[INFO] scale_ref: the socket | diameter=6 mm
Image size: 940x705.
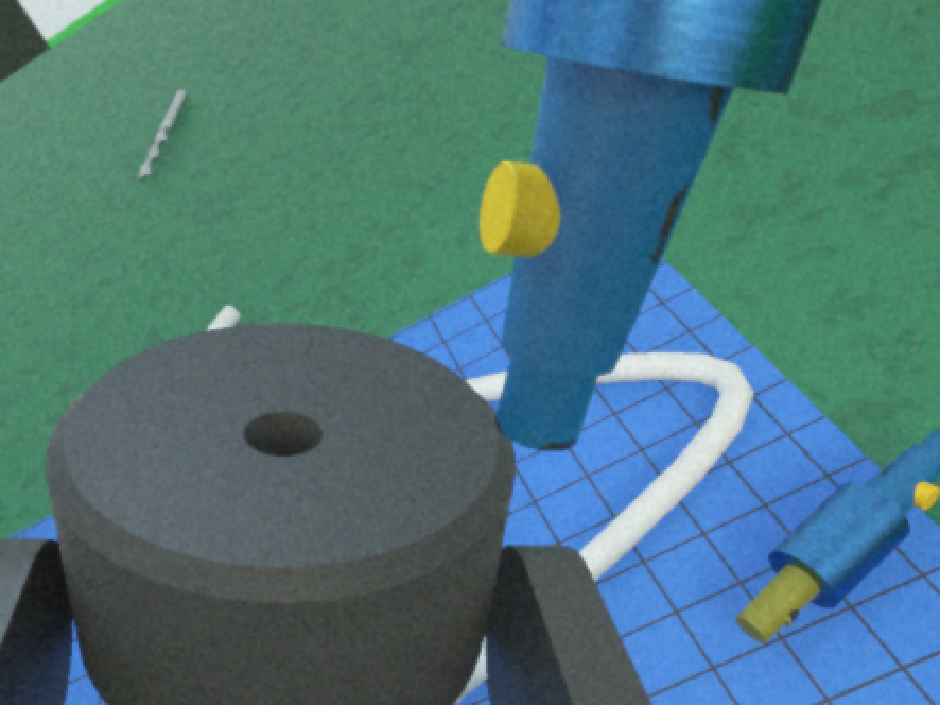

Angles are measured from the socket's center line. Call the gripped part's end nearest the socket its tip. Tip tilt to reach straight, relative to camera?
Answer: 8° away from the camera.

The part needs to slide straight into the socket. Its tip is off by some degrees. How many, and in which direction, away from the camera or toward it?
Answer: 8 degrees, toward the camera.

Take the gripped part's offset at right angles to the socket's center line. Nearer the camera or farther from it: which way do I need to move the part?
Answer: Farther from it.

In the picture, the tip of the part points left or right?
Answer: left

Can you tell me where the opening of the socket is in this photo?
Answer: (283,432)

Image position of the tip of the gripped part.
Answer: (535,432)

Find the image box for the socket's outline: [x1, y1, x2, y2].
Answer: [243, 411, 322, 455]

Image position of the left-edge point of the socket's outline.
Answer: (244,429)

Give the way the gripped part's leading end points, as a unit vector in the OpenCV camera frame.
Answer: [-0.14, 0.88, 0.46]

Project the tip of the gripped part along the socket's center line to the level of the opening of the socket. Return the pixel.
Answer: (517,519)

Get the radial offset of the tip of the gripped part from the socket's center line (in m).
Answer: 0.0186 m
